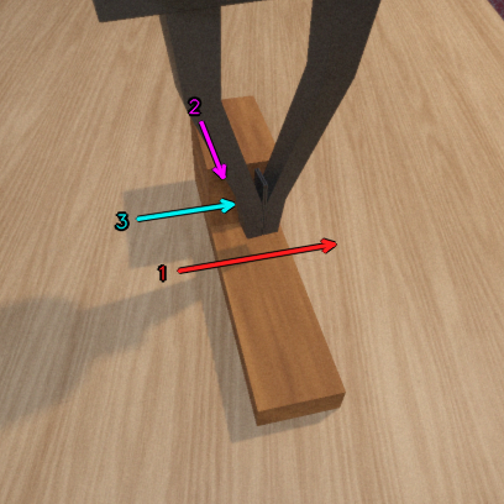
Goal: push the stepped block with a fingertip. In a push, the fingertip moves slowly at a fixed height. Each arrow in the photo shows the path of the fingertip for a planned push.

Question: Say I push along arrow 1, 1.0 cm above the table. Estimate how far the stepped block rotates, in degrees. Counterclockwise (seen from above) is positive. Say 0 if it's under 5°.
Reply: 51
